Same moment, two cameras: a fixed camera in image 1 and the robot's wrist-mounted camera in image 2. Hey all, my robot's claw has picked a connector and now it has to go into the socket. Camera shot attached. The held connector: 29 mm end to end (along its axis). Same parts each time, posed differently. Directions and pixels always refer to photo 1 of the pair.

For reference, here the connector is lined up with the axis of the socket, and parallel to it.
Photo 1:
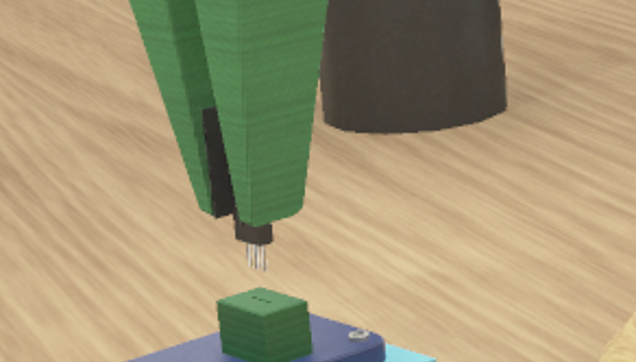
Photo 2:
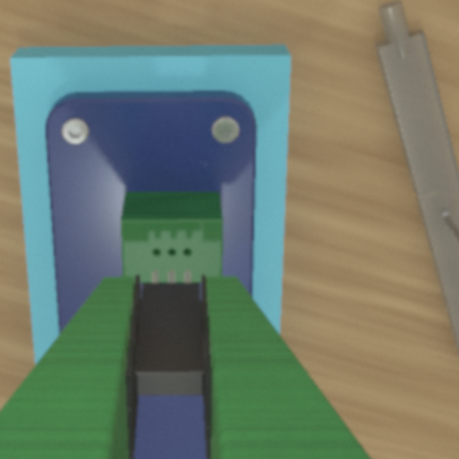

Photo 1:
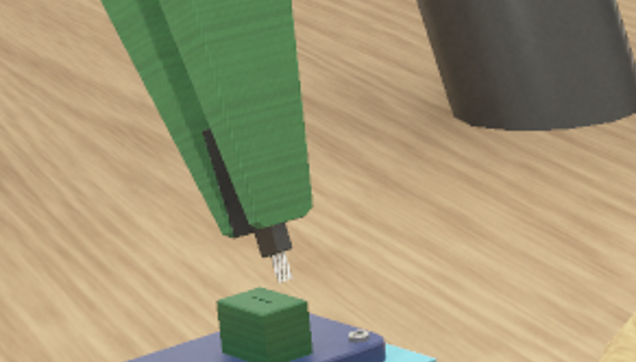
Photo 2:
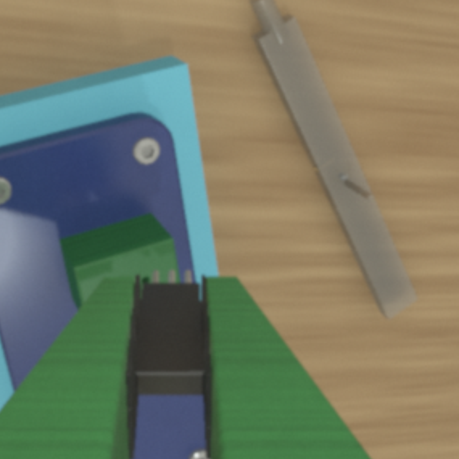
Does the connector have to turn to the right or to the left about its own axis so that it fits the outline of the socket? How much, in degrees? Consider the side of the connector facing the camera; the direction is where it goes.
right, 8 degrees
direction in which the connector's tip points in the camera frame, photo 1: [0.29, 0.96, 0.04]
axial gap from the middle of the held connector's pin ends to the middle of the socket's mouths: 4.6 mm

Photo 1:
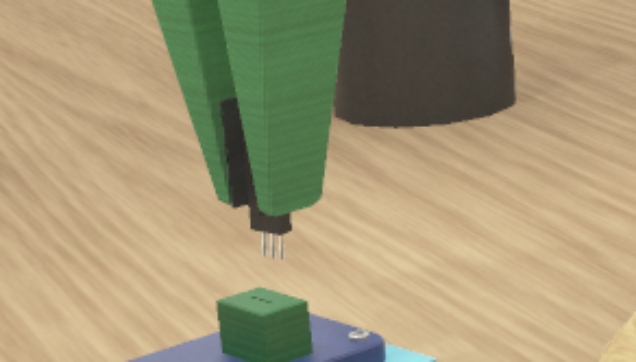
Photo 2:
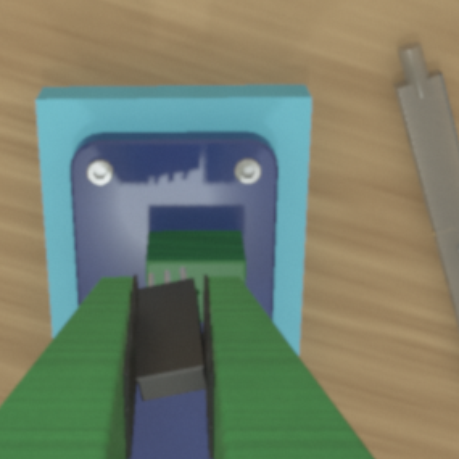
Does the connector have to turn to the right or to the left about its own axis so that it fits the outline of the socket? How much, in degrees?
left, 11 degrees
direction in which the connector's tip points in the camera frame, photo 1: [0.05, 0.94, 0.34]
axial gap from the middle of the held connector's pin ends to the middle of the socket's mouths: 6.6 mm

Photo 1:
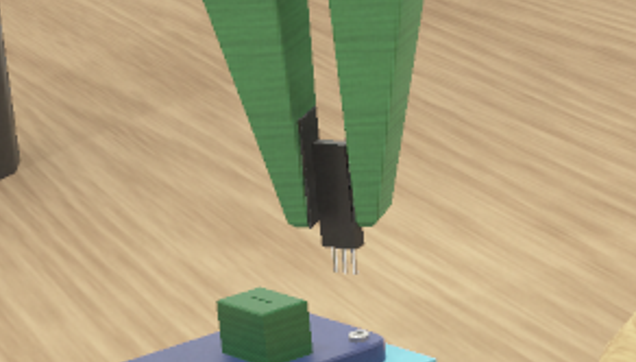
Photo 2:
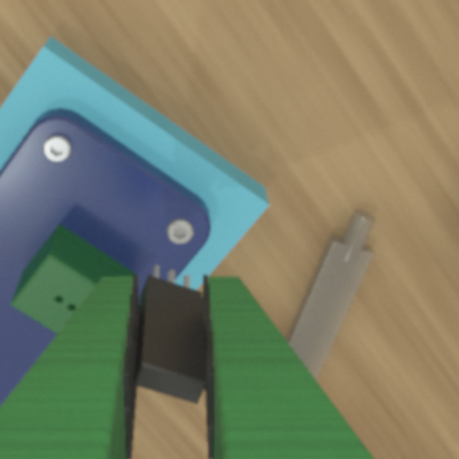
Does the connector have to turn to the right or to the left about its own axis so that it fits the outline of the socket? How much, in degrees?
left, 17 degrees
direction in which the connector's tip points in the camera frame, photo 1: [0.08, 0.95, 0.31]
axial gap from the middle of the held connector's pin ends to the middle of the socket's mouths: 3.0 mm

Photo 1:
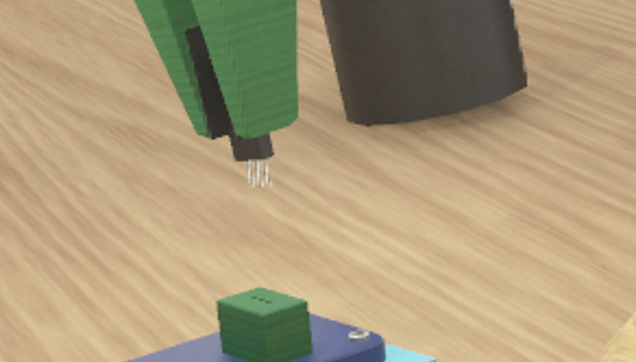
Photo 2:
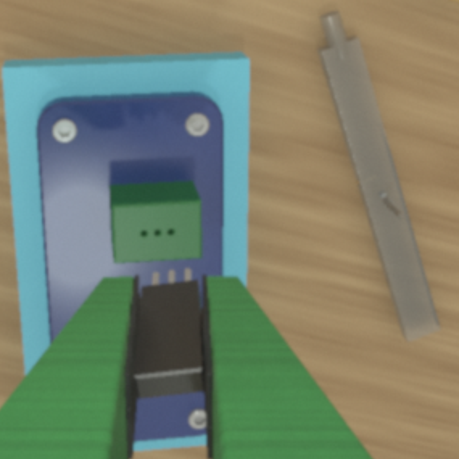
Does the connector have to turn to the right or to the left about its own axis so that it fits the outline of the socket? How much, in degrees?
left, 7 degrees
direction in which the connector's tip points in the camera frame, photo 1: [0.20, 0.95, 0.25]
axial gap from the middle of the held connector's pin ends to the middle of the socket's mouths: 24.0 mm
